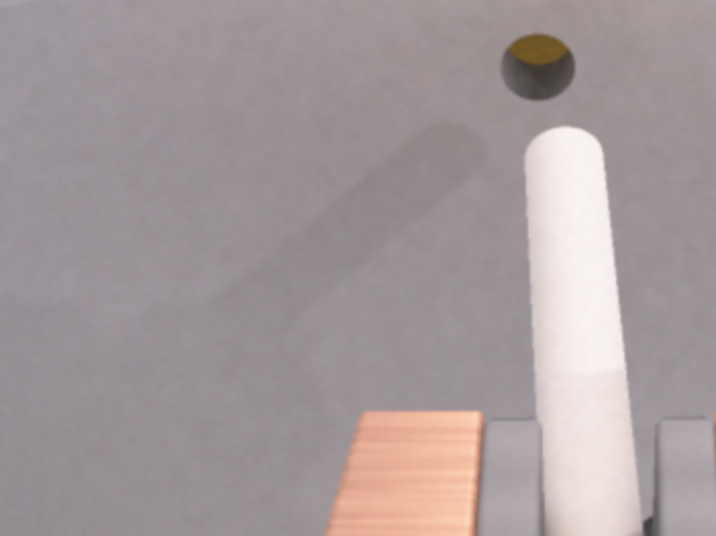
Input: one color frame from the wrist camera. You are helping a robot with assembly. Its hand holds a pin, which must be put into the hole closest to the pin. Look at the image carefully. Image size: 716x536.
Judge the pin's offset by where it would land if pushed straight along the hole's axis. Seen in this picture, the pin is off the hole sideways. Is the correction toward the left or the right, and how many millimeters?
Toward the left, 1.5 mm
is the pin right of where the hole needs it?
yes
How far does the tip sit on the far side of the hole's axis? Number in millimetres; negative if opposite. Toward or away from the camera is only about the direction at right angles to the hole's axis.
1.4
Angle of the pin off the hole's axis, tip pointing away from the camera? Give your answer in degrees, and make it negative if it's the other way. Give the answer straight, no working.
-10
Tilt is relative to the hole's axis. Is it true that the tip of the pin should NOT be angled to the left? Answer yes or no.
yes
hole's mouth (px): (537, 67)
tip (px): (563, 157)
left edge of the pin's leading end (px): (525, 159)
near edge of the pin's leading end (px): (564, 127)
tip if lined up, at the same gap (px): (537, 136)
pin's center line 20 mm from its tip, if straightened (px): (568, 375)
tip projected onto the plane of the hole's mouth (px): (562, 87)
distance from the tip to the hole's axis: 2.1 mm
